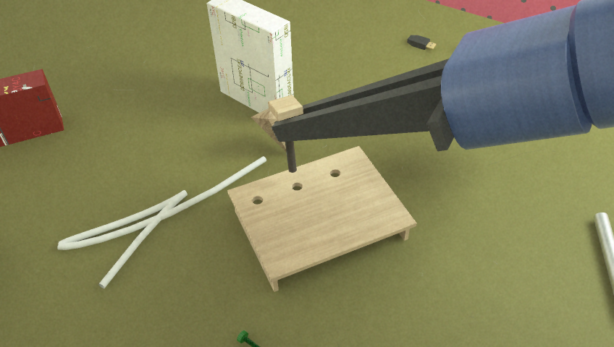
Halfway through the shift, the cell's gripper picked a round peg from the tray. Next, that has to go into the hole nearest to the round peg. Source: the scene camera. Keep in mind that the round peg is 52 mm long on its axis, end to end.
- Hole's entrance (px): (296, 186)
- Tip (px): (292, 170)
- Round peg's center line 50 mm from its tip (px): (285, 106)
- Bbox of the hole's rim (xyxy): [291, 182, 302, 190]
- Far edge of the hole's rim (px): (296, 182)
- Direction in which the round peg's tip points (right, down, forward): [0.08, 0.80, 0.60]
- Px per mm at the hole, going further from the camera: 1.1
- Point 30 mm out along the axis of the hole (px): (295, 154)
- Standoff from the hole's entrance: 11.1 mm
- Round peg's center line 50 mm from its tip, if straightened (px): (289, 114)
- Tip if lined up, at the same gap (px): (296, 175)
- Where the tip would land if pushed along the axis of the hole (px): (293, 181)
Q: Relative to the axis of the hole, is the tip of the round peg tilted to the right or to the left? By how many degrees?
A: Right, 3°
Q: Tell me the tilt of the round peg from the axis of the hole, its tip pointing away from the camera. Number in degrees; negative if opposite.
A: -10
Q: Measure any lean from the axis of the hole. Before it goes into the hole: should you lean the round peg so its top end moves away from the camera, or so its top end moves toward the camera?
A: toward
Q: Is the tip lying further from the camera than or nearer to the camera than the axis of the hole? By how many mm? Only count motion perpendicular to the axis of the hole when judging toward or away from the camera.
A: Further, 4.2 mm
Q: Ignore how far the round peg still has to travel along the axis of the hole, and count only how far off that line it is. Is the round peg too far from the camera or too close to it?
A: Too far from the camera, by 4.2 mm.
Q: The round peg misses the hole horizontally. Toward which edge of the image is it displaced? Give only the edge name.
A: left
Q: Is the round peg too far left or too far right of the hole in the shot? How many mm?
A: Left, 2.3 mm
